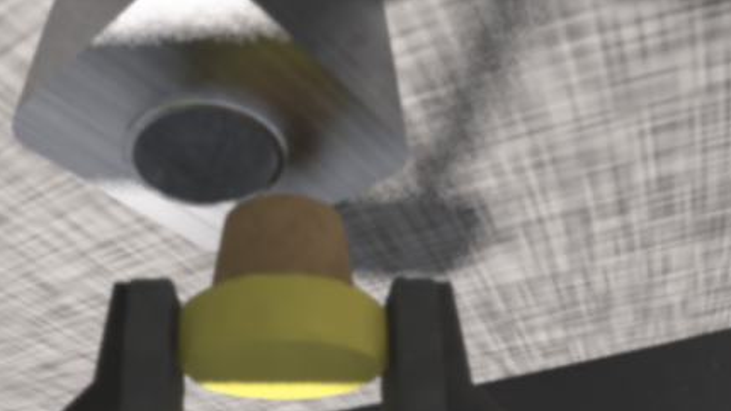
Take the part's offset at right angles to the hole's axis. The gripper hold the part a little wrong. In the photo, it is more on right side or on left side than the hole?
Right side
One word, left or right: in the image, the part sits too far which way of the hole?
right
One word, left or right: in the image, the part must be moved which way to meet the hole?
left
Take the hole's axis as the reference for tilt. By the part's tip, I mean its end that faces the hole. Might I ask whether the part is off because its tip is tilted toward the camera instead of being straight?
Yes
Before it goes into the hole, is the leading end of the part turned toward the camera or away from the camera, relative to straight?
toward
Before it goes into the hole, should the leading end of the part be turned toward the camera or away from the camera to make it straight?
away
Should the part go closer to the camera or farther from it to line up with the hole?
Closer
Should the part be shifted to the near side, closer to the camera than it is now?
Yes
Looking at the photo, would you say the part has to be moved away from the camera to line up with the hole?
No
